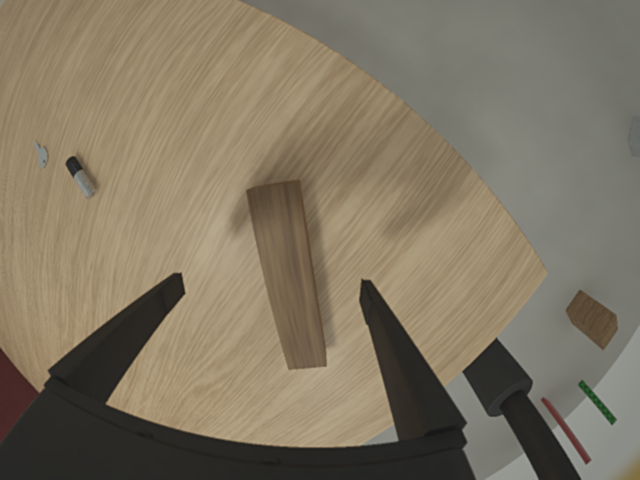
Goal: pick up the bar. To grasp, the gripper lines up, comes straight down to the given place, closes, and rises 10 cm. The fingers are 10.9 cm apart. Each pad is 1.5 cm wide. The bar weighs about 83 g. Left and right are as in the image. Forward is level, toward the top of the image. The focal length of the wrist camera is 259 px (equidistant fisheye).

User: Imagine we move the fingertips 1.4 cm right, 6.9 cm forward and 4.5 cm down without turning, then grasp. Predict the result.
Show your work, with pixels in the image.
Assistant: Open fingertips: [217, 165] and [372, 166]
Their height above the table: 1.6 cm
Way in: clear.
Between the pads: nothing. They close 0.4 cm to the side of it.
Answer: The fingers miss it, and close on air.

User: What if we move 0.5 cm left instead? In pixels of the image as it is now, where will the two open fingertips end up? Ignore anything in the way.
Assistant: [177, 283] and [351, 290]

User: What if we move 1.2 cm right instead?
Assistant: [201, 284] and [380, 289]

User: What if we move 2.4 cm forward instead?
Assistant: [177, 247] and [362, 252]

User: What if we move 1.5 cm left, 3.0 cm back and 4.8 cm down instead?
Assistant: [199, 288] and [328, 294]

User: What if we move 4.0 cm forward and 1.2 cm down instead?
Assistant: [182, 217] and [360, 219]

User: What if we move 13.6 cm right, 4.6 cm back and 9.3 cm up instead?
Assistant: [440, 464] and [580, 401]

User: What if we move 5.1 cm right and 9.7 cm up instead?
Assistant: [208, 434] and [531, 401]
